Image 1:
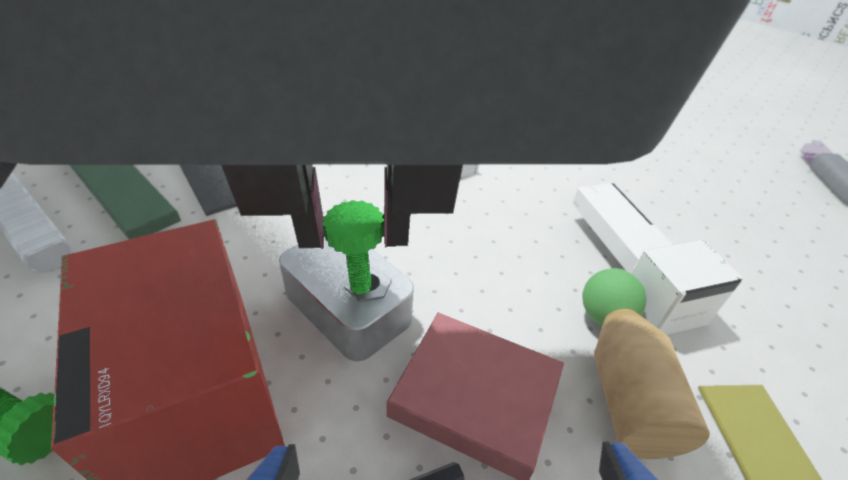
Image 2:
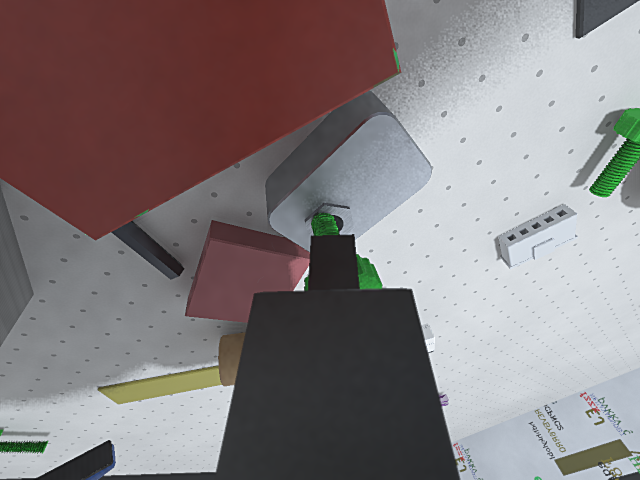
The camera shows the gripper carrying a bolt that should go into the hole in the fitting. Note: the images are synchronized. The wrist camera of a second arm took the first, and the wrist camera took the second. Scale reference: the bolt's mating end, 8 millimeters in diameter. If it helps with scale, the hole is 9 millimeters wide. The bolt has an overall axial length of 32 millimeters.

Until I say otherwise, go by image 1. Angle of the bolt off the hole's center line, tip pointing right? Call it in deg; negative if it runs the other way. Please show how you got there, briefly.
Tip at (360, 286)
30 mm back along its center line: (353, 223)
If it were straight, that would be at (357, 223)
The difference has a component of 3.6 px left
At about 3.18 px/mm, that's 3.6 / 3.18 = 1.1 mm
Its tail end leans asin(1.1 / 30) = 2° that way, so its tip points right
So: +2

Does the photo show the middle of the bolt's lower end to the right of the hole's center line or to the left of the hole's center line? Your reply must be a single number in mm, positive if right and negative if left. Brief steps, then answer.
Tip at (360, 286), hole at (368, 282)
Gap along the axis ≈ 0.8 mm
Pushed straight in, it lands at (360, 287)
Its miss has a component of 7.5 px left
Scale that way ≈ 2.76 px/mm
Offset = 7.5 / 2.76 = 2.7 mm
So: -2.7

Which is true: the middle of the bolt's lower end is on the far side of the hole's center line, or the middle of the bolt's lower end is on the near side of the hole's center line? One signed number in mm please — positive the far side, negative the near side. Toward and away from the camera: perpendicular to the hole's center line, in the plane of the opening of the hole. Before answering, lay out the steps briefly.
Image 1: tip at (360, 286), hole at (368, 282)
Image 2: tip at (323, 222), hole at (330, 225)
Let g be the gap along the axis, d the offset away from image 1's camera, and s the offset to the right in image 1
s ≈ -2.7 mm
In image 1 it looks -1.3 mm out along the axis: 0.67 g + 0.75 d + 0.01 s = -1.3
In image 2 it looks -2.0 mm across the axis (right is positive): 0.99 d - 0.15 s = -2.0
Solving: g = 0.8 mm, d = -2.4 mm
So: -2.4
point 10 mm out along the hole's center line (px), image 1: (367, 263)
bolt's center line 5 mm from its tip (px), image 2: (325, 231)
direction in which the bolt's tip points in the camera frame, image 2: [-0.19, -0.66, 0.73]
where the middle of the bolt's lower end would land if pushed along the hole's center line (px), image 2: (322, 220)

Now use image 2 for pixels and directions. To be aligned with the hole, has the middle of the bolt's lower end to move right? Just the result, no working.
yes

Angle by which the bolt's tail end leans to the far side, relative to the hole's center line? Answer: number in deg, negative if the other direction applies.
-2
